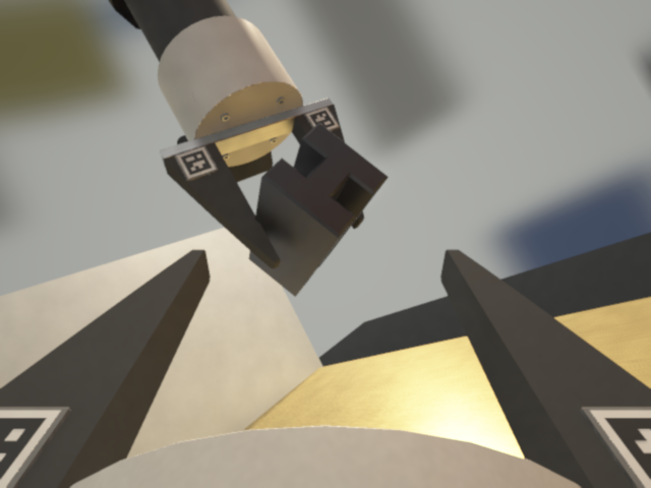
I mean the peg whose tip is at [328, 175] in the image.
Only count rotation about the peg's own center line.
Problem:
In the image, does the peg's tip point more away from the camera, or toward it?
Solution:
Toward
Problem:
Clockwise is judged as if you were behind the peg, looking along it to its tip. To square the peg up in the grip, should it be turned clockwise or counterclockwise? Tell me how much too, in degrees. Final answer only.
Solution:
Counterclockwise, 22 degrees
